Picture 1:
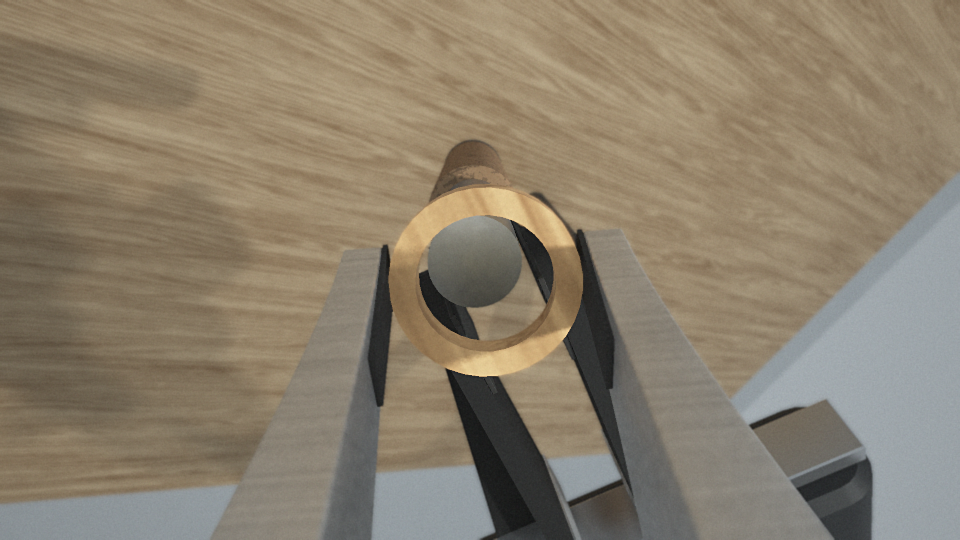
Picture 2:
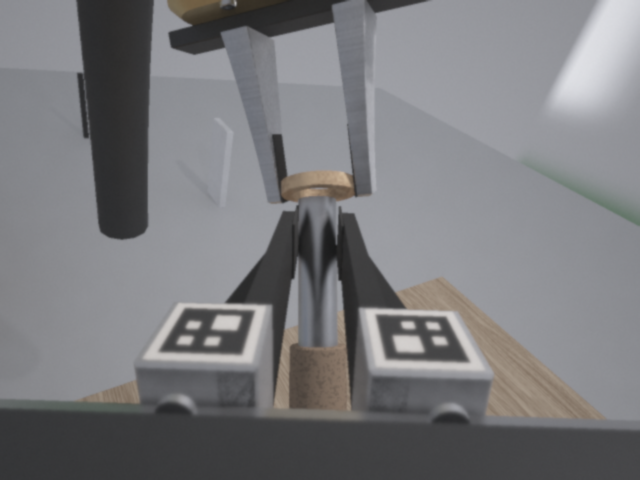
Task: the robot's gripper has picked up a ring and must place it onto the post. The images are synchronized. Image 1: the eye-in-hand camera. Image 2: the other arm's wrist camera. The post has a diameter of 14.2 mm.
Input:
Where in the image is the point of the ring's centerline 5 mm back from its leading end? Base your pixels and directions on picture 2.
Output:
(318, 182)

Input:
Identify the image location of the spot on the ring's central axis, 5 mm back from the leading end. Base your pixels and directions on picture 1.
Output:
(485, 284)

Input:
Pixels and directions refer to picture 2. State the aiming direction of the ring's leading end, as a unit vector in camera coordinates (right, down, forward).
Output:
[0.04, 0.99, -0.16]

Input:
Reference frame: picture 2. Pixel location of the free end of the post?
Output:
(317, 200)

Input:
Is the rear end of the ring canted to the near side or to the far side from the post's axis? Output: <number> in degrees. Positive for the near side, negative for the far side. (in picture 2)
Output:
-1

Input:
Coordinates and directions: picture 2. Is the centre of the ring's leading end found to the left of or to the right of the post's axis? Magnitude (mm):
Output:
0.8 mm right

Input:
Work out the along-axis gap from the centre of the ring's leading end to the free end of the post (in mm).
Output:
1.3

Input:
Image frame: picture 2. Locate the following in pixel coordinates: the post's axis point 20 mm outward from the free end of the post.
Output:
(317, 148)

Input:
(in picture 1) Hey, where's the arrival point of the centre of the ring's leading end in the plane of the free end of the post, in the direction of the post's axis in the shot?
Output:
(485, 274)

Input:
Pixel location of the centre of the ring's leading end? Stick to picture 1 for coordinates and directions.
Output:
(486, 276)

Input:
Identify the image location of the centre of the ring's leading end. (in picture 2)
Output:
(319, 195)

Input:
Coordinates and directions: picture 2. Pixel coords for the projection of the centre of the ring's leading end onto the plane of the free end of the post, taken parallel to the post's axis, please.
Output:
(319, 198)

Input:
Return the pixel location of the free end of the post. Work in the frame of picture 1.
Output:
(474, 262)

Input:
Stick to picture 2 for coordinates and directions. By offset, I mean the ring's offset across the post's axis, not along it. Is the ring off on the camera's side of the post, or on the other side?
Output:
the camera's side

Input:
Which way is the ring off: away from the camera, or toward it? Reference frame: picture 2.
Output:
toward

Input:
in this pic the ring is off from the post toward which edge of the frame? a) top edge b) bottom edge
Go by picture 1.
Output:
b

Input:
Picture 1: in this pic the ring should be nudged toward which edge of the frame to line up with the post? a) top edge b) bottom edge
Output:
a
